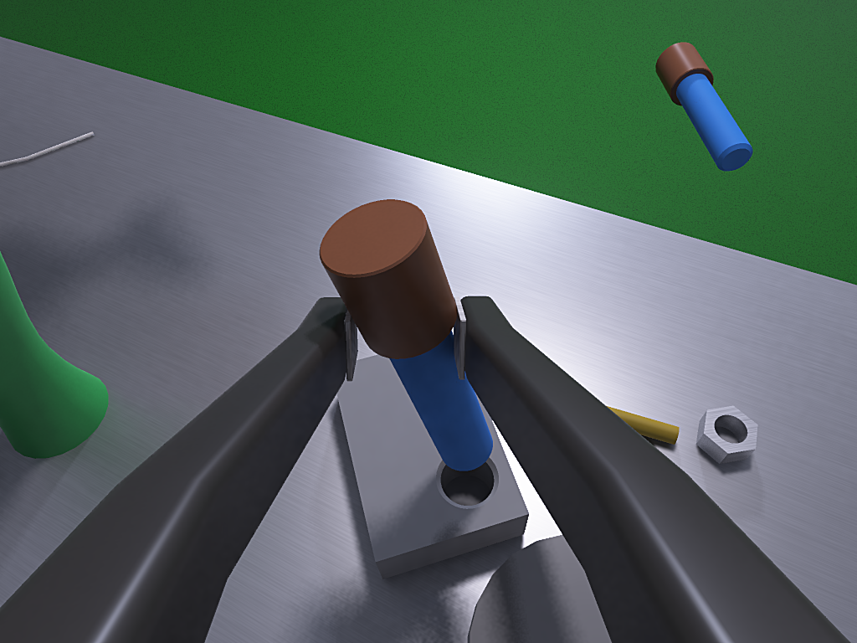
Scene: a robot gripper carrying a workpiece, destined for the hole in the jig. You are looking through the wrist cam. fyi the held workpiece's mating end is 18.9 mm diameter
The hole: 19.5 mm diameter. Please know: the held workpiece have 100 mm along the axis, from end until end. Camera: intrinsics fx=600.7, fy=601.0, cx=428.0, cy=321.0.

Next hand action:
Swing the workpiece's top 12.8° right and 4.1° toward the camera, pivoting on its tip. Move the workpiece 5 mm toward the camera. Then push it straight in.
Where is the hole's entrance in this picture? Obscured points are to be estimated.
(467, 477)
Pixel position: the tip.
(467, 448)
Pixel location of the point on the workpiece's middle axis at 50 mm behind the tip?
(429, 364)
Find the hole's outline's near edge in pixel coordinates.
(467, 504)
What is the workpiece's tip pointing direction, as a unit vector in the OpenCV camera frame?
[0.26, 0.64, 0.72]
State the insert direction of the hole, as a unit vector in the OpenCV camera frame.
[0.05, 0.60, 0.80]
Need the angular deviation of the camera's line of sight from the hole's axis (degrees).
22.1°
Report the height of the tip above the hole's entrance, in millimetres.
14 mm
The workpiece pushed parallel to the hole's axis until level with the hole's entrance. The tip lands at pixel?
(467, 464)
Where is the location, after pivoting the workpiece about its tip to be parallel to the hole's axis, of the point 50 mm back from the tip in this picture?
(468, 373)
